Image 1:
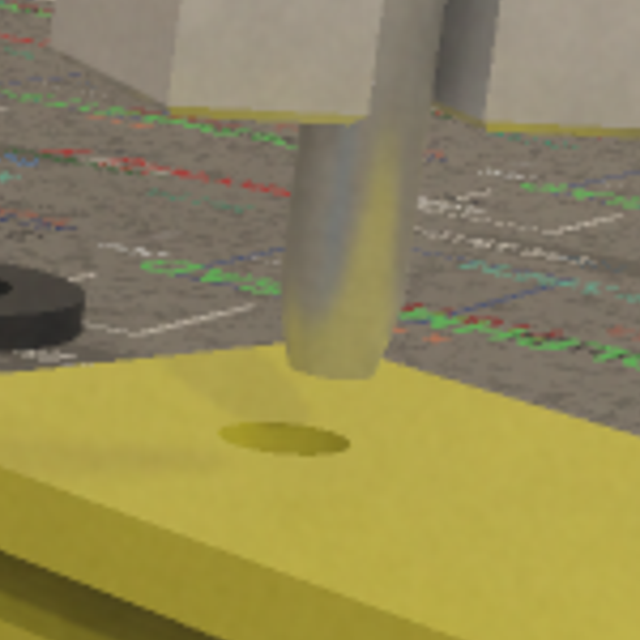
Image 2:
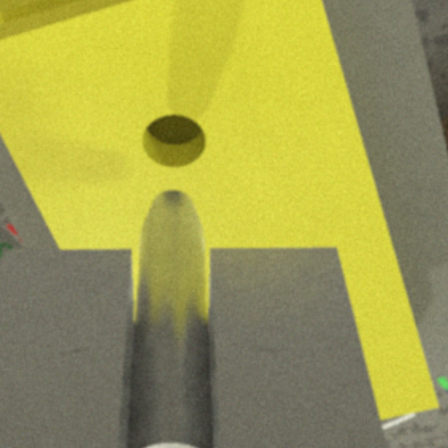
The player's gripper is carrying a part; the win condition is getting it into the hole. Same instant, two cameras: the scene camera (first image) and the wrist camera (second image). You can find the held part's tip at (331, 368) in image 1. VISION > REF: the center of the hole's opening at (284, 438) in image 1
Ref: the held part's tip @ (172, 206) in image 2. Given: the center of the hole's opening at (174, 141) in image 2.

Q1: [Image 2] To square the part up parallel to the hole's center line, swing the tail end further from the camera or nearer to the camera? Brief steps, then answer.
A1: Leading end at (172, 206)
30 mm back along its center line: (170, 424)
If it were straight, that would be at (165, 417)
The difference has a component of 7.3 px further from the camera
At about 6.74 px/mm, that's 7.3 / 6.74 = 1.1 mm
Its tail end leans asin(1.1 / 30) = 2° that way, so its leading end points nearer to the camera
Answer: Nearer
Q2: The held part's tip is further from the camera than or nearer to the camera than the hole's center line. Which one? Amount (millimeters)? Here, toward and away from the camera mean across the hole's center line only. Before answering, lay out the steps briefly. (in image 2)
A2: Image 2: leading end at (172, 206), hole at (174, 141)
Image 1: leading end at (331, 368), hole at (284, 438)
Let g be the gap along the axis, d the offset away from image 2's camera, and s the offset to the right in image 2
s ≈ 0.1 mm
In image 2 it looks 8.6 mm out along the axis: 0.6 g + 0.8 d = 8.6
In image 1 it looks 4.9 mm out along the axis: 0.97 g - 0.21 d + 0.1 s = 4.9
Solving: g = 6.3 mm, d = 6.0 mm
Answer: Further, 6.0 mm
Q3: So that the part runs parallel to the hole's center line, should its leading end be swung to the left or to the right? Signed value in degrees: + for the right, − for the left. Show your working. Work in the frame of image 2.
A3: Leading end at (172, 206)
30 mm back along its center line: (170, 424)
If it were straight, that would be at (165, 417)
The difference has a component of 5.1 px to the right
At about 9.98 px/mm, that's 5.1 / 9.98 = 0.5 mm
Its tail end leans asin(0.5 / 30) = 1° that way, so its leading end points to the left
Answer: 1
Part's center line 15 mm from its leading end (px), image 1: (360, 147)
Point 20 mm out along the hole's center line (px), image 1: (313, 149)
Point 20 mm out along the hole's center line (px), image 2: (170, 247)
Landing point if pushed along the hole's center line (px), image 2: (173, 175)
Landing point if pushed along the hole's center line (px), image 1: (322, 461)
